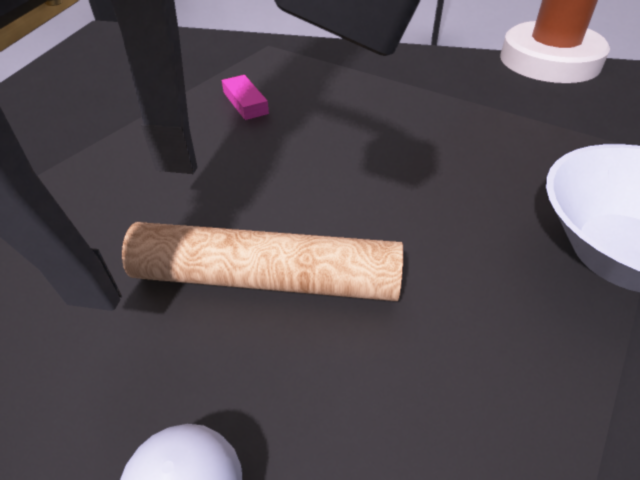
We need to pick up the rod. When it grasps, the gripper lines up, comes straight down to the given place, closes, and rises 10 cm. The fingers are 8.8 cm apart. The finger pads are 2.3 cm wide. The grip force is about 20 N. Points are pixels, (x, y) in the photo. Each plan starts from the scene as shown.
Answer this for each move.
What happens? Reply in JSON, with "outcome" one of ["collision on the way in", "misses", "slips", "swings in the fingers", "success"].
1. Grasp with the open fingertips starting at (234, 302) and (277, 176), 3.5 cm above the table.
{"outcome": "misses"}
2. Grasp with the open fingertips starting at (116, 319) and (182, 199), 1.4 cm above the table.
{"outcome": "success"}
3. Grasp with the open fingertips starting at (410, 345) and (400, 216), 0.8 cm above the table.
{"outcome": "success"}
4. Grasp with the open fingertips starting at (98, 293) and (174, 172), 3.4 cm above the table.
{"outcome": "misses"}
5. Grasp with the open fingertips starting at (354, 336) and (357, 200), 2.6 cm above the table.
{"outcome": "slips"}
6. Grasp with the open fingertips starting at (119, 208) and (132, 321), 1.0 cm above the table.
{"outcome": "slips"}
